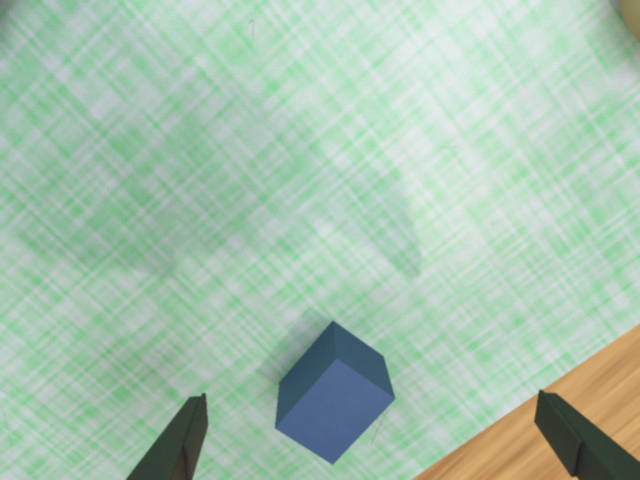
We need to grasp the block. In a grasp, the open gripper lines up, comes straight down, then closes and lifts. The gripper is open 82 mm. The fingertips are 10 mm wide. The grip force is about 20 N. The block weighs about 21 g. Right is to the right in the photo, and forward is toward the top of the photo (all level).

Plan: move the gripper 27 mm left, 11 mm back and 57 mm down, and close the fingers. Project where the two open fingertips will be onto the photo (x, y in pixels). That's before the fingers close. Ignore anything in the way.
(167, 338) and (391, 337)

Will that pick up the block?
No.

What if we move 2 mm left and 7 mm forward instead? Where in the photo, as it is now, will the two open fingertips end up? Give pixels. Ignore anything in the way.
(199, 386) and (533, 382)
